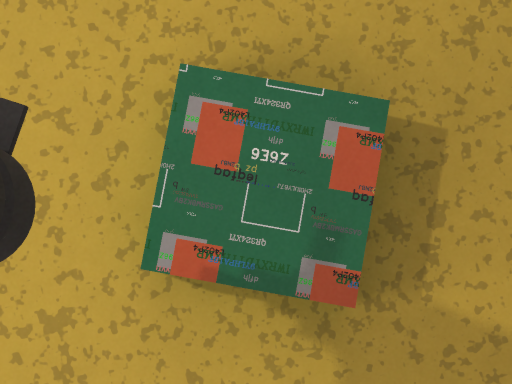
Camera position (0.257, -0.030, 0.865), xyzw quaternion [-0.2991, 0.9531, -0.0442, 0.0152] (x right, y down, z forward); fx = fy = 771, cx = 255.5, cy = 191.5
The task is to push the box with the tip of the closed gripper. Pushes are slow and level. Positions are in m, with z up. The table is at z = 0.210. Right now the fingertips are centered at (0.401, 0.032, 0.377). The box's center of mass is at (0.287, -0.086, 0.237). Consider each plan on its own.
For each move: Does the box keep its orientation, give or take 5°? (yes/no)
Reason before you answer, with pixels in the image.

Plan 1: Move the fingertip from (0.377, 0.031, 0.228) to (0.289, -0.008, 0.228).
Center of mass: (266, 187)
Path: (95, 241) to (209, 264)
Looking along the push, its line passes 0.070 m right of the center of mass.
Pushing on the right turns it counterclockwise.
Answer: no

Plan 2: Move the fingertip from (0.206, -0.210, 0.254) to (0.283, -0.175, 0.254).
Center of mass: (266, 187)
Path: (437, 115) to (333, 97)
Looking along the push, its line passes 0.079 m right of the center of mass.
Pushing on the right turns it counterclockwise.
Answer: no

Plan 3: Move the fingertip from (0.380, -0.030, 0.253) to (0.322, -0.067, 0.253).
Center of mass: (266, 187)
Path: (130, 175) to (216, 179)
Looking along the push, its line passes 0.003 m left of the center of mass.
That leaves almost no lever to turn it.
Answer: yes
